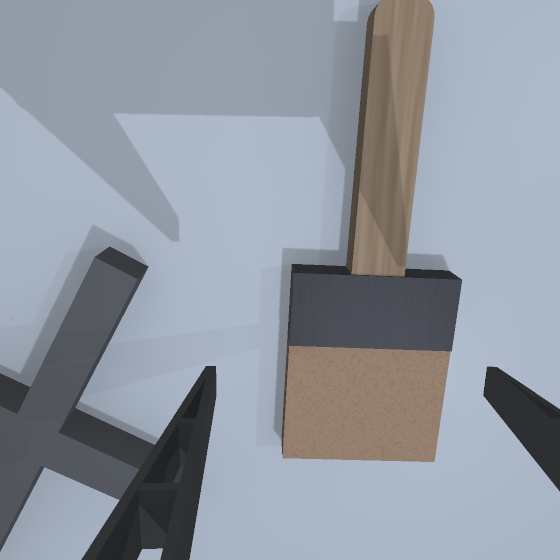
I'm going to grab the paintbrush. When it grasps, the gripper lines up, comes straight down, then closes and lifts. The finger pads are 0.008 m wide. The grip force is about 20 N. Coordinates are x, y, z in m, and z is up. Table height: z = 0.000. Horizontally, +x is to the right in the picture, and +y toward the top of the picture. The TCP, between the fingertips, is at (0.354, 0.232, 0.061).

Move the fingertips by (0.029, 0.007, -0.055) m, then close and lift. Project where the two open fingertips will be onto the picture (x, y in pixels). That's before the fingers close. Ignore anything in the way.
(311, 292) and (503, 293)

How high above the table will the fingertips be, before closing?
0.007 m

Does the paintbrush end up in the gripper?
No

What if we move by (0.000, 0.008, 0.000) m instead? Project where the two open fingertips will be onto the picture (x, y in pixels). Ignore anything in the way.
(215, 349) and (488, 350)

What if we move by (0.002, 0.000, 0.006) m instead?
(221, 392) and (502, 392)
